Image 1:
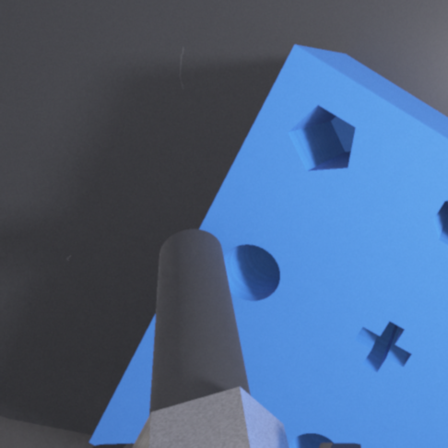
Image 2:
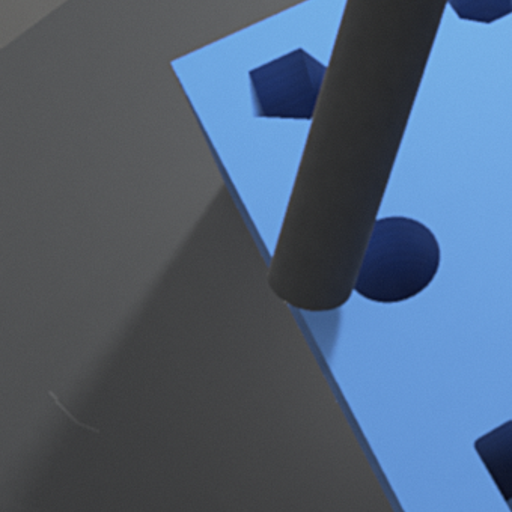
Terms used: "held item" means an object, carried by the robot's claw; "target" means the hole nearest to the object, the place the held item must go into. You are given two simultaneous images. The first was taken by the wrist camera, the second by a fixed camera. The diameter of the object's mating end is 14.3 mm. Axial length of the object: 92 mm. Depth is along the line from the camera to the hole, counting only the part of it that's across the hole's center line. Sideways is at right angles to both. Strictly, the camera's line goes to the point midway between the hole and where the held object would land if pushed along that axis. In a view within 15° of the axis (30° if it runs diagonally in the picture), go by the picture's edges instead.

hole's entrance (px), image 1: (250, 273)
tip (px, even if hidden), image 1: (191, 252)
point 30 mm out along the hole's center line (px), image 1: (184, 326)
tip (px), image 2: (308, 286)
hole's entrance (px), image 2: (391, 258)
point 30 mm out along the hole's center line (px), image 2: (366, 165)
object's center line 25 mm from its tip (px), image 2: (346, 164)
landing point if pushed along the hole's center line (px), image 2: (314, 299)
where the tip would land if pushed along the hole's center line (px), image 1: (202, 246)
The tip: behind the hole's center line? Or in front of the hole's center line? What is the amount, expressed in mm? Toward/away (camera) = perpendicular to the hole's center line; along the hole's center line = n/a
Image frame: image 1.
6.1 mm behind
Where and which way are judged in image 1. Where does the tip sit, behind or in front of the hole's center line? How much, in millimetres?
6.1 mm behind
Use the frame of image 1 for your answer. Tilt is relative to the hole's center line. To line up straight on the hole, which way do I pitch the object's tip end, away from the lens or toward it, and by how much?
Toward the lens, 24°
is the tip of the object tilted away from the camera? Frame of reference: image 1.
yes
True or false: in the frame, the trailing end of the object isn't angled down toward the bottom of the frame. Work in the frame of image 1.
False
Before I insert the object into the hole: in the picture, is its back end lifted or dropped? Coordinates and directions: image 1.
Dropped
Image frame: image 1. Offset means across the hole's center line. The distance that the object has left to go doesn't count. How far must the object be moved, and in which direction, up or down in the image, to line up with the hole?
13.5 mm down
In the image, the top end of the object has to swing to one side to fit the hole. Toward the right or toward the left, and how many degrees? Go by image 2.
Toward the left, 28°
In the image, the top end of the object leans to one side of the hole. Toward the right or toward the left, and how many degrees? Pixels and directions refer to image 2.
Toward the right, 28°
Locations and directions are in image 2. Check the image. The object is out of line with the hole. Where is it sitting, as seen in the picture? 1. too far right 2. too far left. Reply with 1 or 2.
2
